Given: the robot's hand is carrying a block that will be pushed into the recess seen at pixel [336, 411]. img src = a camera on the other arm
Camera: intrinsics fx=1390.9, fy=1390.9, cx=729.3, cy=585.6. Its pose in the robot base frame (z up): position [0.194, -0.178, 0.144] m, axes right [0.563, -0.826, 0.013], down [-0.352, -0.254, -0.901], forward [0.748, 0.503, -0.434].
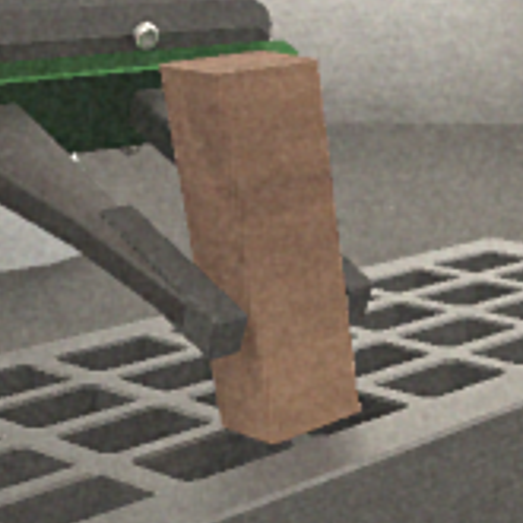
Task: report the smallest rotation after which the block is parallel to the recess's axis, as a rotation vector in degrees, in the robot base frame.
[-2, 2, 0]
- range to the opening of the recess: 28.5 cm
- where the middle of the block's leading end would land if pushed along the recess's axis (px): [293, 430]
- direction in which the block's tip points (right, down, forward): [-0.01, 0.88, 0.48]
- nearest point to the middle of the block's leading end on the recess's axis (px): [334, 400]
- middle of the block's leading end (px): [291, 417]
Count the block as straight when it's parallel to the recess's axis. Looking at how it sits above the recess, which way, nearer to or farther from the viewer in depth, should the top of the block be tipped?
Away from the viewer
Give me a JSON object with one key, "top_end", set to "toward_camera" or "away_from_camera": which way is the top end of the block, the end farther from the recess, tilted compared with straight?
{"top_end": "toward_camera"}
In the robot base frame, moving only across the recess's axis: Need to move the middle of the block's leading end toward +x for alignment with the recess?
yes
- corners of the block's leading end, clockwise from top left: [217, 425], [308, 392], [363, 410], [273, 445]
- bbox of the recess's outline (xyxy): [260, 389, 410, 436]
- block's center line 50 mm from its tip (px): [251, 143]
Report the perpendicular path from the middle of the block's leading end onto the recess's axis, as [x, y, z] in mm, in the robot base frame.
[12.0, 1.7, 0.0]
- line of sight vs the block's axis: 69°
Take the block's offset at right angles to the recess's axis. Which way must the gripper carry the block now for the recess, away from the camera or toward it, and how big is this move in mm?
Away from the camera, 8.8 mm.
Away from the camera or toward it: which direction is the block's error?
Toward the camera.
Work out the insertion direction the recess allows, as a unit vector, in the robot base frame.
[0.00, 0.00, -1.00]
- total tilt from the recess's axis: 3°
